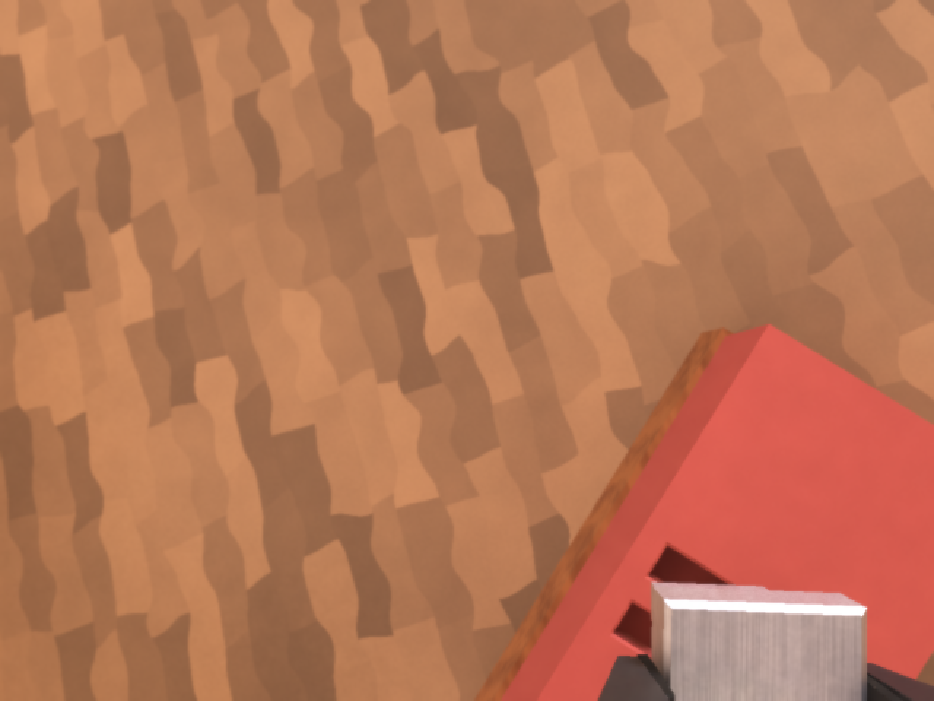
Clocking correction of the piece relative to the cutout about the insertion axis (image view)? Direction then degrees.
CW 30.5 deg
